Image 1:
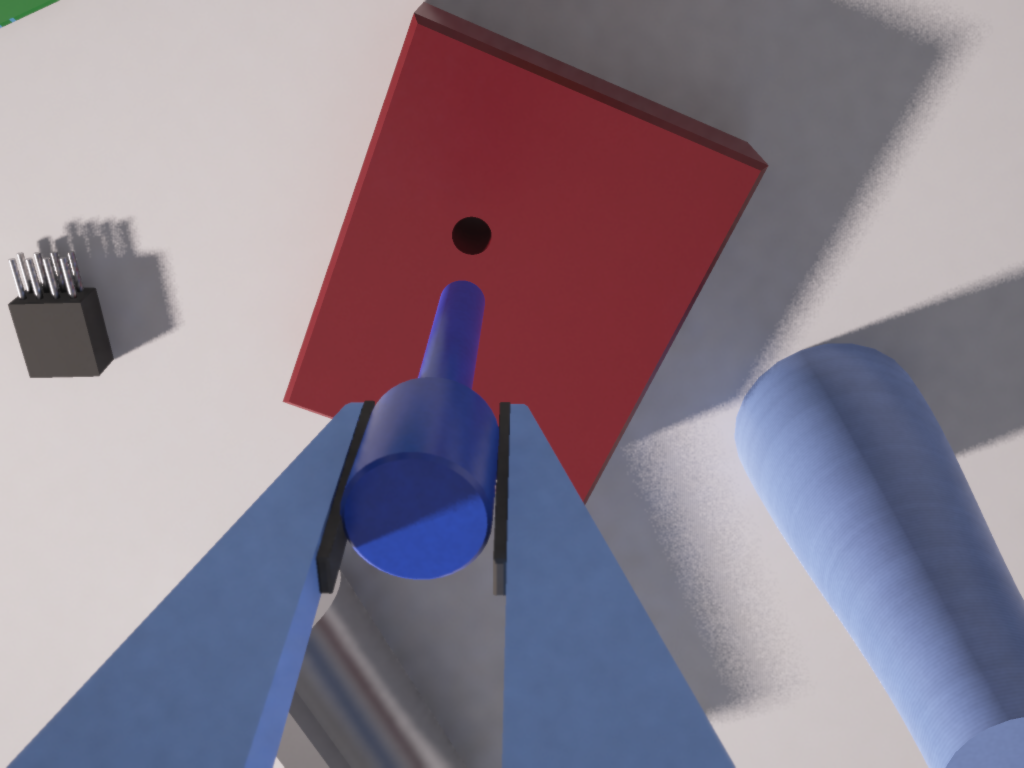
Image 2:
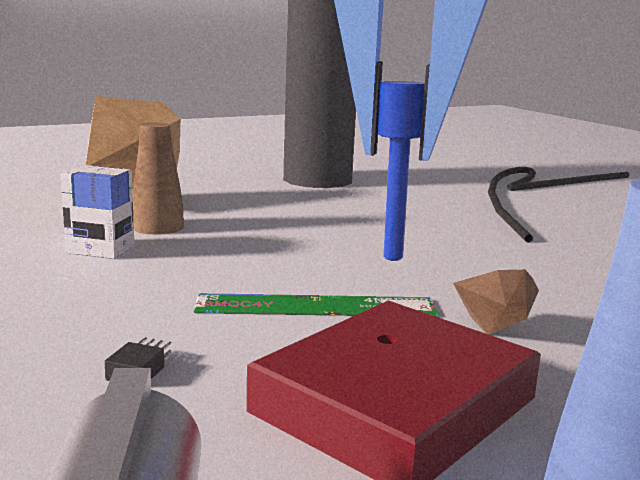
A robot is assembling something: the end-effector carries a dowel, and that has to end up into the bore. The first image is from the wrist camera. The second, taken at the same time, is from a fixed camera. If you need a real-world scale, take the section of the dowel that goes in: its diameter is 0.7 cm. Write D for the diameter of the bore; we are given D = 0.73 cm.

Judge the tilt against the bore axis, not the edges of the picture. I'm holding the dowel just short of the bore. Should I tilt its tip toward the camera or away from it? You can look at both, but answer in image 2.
Away from the camera.

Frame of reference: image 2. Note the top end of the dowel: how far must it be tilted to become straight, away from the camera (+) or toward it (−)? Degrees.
-1.7°
